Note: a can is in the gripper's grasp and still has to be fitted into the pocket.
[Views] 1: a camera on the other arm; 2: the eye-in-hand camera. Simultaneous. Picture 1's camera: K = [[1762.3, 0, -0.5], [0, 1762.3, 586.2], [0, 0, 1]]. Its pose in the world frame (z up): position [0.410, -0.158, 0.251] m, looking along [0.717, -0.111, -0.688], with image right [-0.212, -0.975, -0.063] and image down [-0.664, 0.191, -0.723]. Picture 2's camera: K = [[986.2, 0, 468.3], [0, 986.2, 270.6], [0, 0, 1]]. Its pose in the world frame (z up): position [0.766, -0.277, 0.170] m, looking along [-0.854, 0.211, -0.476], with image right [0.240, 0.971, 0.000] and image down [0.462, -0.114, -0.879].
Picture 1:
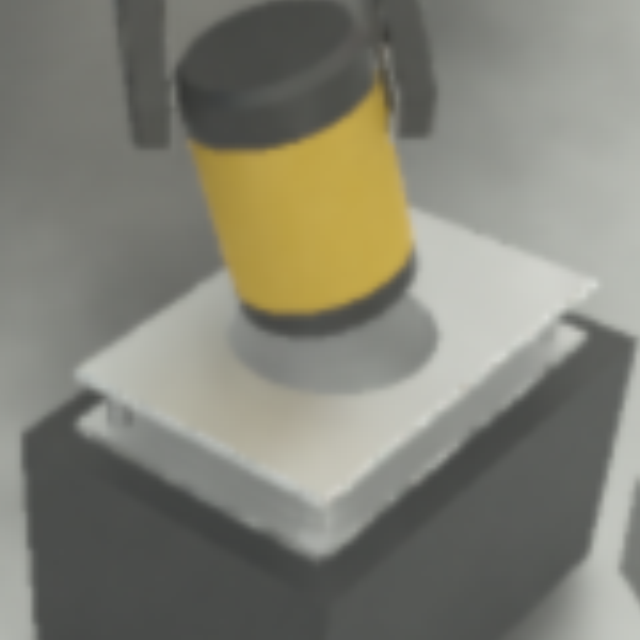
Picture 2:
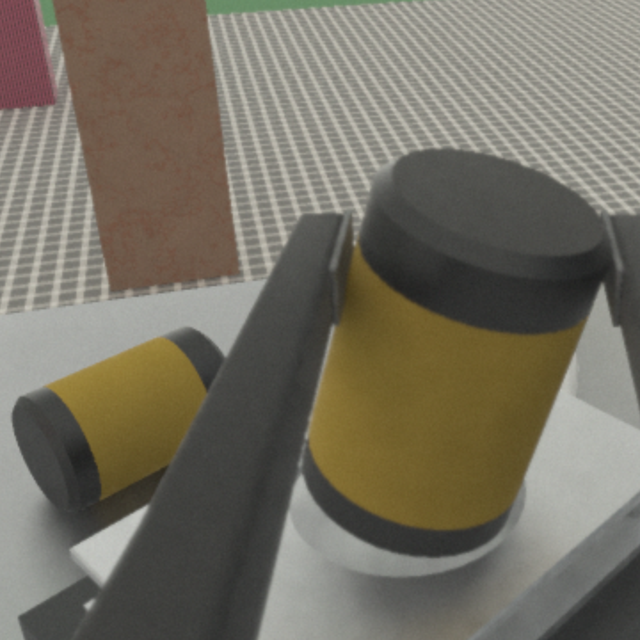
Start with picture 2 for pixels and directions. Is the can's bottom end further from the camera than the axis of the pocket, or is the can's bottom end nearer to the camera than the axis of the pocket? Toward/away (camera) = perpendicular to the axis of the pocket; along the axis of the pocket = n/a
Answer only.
Nearer
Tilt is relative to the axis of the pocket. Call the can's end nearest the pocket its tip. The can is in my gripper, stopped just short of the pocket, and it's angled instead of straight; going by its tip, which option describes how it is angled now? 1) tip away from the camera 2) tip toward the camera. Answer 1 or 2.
1
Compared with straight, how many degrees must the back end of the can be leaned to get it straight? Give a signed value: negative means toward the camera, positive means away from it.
+2°
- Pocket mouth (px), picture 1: (331, 330)
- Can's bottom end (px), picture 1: (329, 289)
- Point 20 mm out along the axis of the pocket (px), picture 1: (339, 232)
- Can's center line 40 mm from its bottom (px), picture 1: (277, 89)
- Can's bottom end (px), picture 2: (405, 486)
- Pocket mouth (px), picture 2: (407, 488)
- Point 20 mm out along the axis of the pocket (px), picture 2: (403, 381)
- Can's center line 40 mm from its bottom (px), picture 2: (480, 255)
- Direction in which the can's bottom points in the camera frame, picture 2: [-0.27, 0.84, 0.46]
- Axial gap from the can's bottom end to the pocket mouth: 5.1 mm
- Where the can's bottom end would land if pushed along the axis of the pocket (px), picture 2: (406, 512)
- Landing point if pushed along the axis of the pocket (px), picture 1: (328, 313)
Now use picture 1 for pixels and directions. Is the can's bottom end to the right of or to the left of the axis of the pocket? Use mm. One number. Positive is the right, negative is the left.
-0.9
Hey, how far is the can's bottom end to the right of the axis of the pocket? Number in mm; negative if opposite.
-0.9
